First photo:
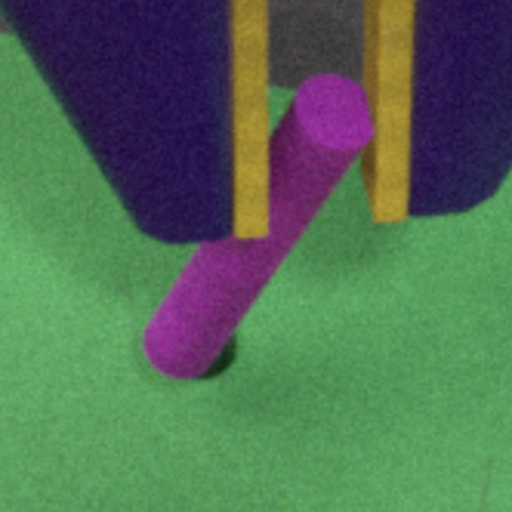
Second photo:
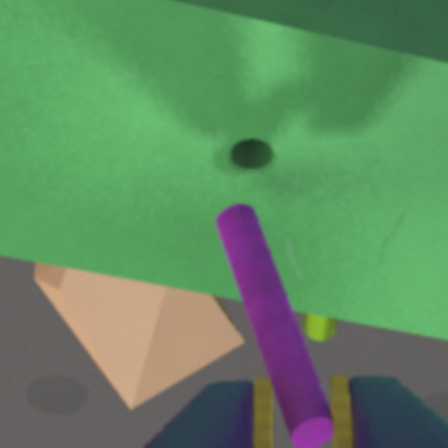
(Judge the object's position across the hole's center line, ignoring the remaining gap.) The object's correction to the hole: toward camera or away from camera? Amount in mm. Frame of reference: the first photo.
Away from camera, 3 mm.

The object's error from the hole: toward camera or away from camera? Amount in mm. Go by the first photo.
Toward camera, 3 mm.

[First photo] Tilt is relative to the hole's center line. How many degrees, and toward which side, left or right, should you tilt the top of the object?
15 degrees, left

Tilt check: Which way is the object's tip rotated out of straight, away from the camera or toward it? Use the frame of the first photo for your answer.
The tip is rotated 3° toward the camera.

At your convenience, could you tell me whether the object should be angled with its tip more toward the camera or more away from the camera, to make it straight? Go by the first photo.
Away

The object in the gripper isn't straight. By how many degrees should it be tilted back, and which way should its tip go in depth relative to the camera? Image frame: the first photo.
3°, tip away from the camera

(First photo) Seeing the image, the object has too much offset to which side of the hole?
The left

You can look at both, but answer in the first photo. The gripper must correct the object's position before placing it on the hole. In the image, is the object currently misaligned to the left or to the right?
To the left

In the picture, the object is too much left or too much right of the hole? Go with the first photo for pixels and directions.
Too much left
